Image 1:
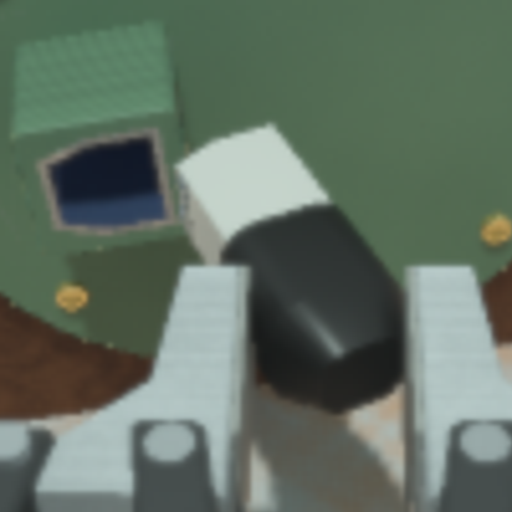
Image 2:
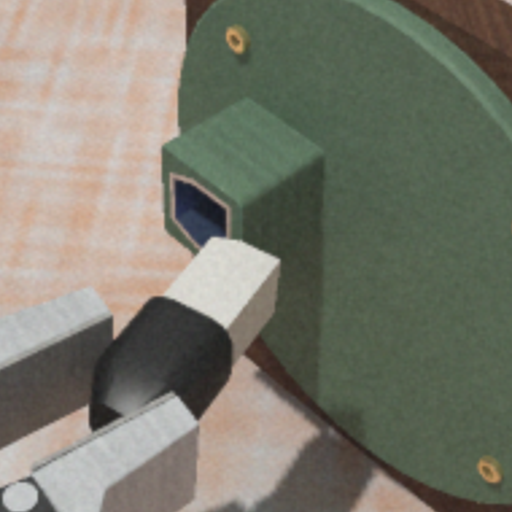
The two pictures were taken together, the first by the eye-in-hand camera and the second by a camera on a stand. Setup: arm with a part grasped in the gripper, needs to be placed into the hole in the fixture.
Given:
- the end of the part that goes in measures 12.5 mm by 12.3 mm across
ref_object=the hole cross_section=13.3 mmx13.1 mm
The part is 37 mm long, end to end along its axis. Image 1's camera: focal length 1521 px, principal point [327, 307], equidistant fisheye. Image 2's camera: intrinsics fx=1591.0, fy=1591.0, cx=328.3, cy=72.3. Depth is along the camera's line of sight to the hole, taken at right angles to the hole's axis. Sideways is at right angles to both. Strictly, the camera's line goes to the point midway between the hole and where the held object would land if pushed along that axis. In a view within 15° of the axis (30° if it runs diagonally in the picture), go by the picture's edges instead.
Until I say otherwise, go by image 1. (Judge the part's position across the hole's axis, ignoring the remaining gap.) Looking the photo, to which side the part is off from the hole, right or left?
Right
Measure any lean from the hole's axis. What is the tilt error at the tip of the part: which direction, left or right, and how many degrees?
Left, 18°
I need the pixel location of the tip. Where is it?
[225, 179]
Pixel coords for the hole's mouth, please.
[106, 186]
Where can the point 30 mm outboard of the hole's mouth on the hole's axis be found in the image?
[116, 361]
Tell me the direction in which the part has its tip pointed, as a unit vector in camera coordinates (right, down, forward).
[-0.43, -0.61, 0.66]
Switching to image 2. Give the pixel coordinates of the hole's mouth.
[200, 218]
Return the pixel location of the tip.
[244, 269]
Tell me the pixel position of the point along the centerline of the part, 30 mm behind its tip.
[142, 397]
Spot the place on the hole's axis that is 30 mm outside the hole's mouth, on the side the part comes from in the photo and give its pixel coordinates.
[55, 308]
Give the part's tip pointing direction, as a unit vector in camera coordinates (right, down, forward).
[0.46, -0.54, 0.70]
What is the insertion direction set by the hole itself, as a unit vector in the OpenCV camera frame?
[0.71, -0.42, 0.57]
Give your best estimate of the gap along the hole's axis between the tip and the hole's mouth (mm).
3.2 mm
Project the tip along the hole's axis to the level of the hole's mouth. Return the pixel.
[259, 260]
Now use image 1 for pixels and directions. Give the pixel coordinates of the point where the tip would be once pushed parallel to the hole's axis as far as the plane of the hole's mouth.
[223, 162]
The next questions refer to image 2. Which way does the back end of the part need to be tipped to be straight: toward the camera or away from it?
The back end needs to be tipped away from the camera.
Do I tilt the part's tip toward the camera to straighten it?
Yes.
